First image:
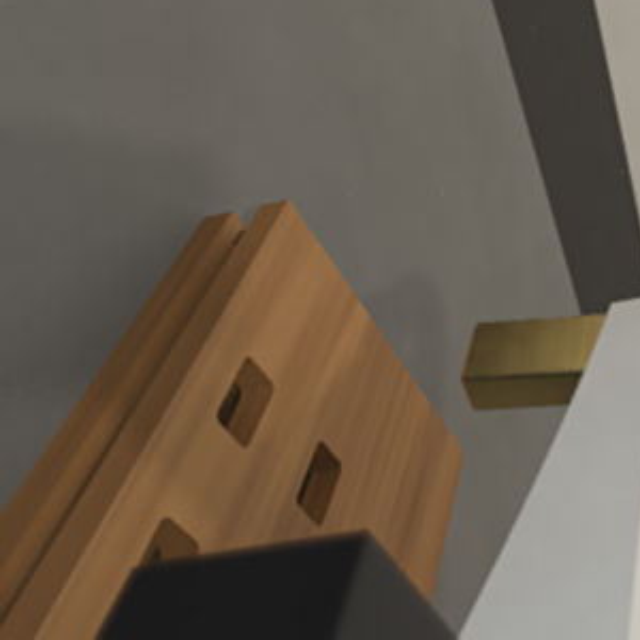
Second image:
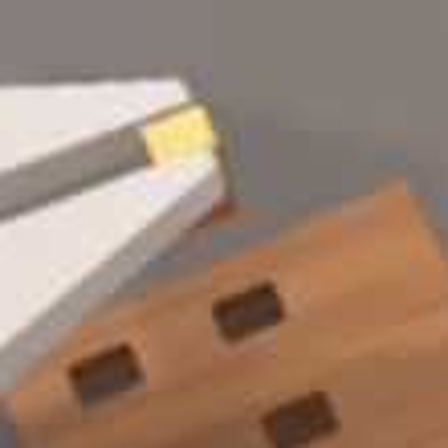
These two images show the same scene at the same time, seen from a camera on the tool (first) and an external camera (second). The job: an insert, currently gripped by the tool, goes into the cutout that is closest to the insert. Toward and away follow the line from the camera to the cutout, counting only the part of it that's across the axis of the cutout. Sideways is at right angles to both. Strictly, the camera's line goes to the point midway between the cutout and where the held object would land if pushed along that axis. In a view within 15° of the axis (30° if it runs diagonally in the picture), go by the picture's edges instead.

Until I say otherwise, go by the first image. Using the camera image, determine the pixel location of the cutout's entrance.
[246, 401]
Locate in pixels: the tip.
[472, 366]
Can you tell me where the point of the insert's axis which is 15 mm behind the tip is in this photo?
[569, 360]
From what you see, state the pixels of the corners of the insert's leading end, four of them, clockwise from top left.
[474, 326], [484, 355], [470, 407], [460, 378]
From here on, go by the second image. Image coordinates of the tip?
[200, 206]
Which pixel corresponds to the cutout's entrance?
[249, 312]
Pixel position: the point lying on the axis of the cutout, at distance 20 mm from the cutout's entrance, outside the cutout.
[233, 262]
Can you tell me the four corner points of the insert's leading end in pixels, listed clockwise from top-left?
[165, 200], [220, 178], [234, 212], [179, 234]
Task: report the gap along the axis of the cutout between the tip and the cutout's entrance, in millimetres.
40.4 mm
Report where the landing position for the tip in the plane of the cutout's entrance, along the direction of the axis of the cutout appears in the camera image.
[234, 310]
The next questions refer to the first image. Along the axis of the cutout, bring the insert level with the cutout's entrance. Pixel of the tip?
[235, 408]
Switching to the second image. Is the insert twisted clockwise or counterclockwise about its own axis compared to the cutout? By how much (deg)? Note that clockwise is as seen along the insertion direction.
clockwise, 1.5 deg
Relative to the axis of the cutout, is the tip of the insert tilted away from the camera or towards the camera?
away
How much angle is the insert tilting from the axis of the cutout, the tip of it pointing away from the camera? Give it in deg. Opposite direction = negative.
8.6
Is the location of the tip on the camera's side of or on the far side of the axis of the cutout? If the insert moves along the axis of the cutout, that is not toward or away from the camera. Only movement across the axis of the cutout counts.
far side
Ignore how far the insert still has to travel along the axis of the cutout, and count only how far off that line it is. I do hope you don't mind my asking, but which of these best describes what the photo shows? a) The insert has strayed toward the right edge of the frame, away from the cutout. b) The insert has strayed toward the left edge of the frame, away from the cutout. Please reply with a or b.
b
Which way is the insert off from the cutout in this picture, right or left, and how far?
Left, 2.4 mm
